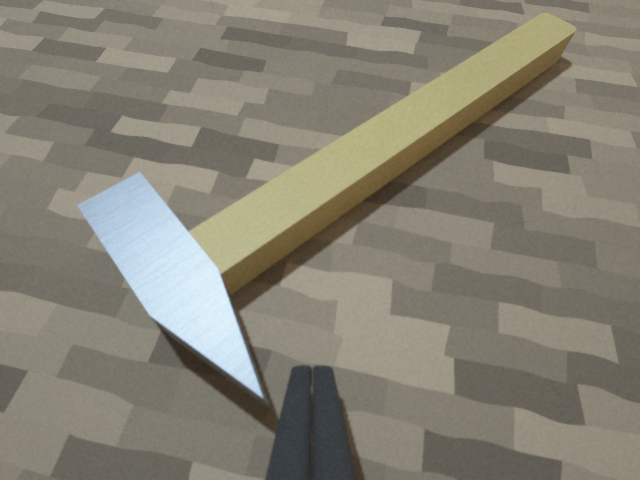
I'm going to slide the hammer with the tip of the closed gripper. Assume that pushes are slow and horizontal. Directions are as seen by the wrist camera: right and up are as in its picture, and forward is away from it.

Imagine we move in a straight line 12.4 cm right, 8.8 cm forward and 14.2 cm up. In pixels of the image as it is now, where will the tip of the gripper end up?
(550, 49)

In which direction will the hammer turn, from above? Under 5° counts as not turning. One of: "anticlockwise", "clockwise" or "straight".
straight

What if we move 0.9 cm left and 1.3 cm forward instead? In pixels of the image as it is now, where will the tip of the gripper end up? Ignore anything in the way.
(286, 362)

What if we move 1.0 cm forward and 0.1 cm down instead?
(312, 367)

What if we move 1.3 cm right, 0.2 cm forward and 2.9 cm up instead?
(355, 278)

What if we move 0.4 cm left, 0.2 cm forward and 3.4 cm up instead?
(300, 262)
